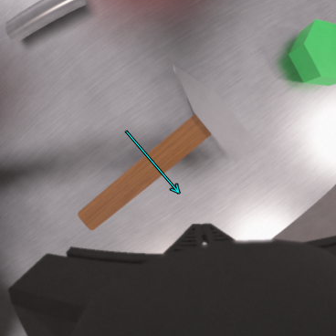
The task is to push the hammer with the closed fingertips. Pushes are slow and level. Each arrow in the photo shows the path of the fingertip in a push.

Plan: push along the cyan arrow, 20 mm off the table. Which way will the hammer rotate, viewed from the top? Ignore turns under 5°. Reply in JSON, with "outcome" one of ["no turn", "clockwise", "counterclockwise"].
{"outcome": "counterclockwise"}
